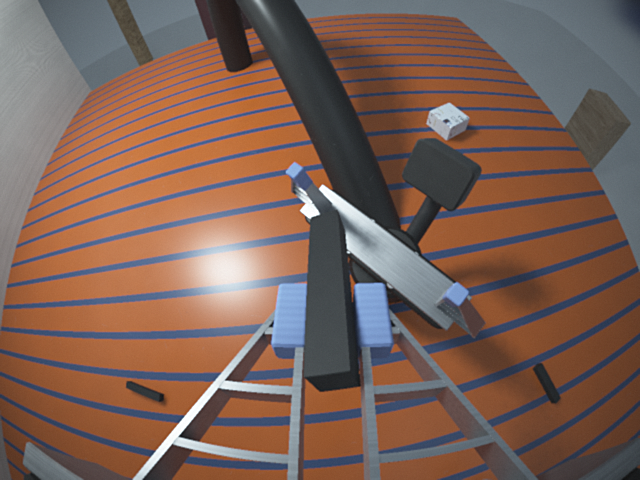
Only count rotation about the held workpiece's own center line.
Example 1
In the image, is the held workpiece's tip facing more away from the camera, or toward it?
away
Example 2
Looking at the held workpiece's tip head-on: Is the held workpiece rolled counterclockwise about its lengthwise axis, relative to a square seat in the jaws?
no
